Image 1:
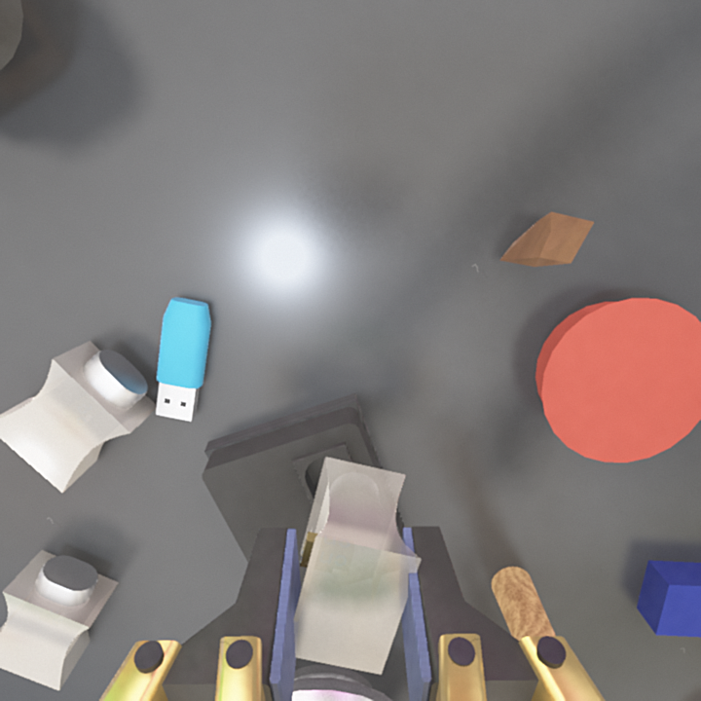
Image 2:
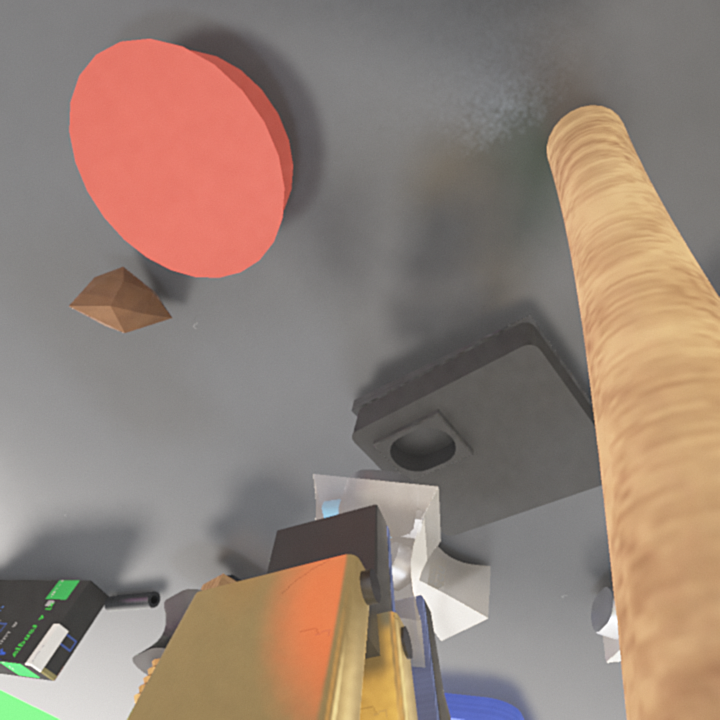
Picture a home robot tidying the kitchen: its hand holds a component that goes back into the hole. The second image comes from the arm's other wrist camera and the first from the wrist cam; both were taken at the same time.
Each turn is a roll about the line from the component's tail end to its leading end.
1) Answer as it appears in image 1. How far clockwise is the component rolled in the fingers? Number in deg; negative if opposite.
14

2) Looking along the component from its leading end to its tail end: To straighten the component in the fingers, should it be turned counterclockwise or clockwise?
Clockwise

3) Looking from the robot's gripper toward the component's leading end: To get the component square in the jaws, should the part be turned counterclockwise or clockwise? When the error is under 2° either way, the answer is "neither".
Counterclockwise
